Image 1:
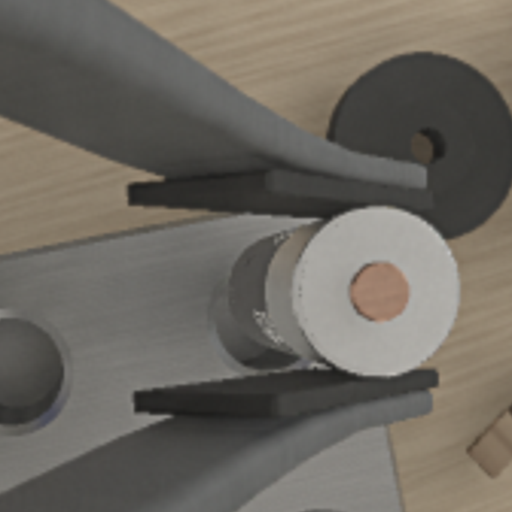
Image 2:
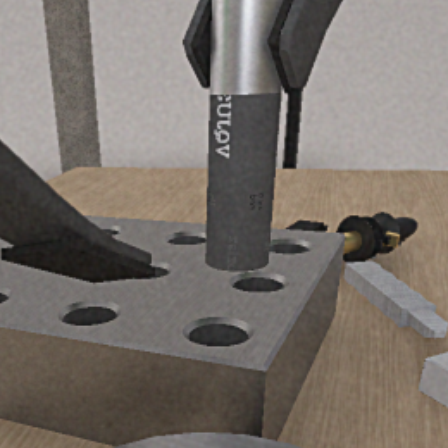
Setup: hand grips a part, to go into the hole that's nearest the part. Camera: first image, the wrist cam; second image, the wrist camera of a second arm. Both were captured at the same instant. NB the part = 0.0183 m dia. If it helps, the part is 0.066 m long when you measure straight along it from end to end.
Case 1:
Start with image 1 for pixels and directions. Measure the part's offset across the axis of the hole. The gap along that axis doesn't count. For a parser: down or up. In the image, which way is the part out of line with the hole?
up
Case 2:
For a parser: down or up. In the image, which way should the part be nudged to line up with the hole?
down
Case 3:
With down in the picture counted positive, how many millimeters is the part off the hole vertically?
-4.8 mm
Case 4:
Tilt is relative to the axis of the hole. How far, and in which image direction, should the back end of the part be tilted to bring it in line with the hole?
2° to the right
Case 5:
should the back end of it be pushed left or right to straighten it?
right
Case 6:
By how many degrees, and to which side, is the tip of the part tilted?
2° to the right
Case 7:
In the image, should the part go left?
No
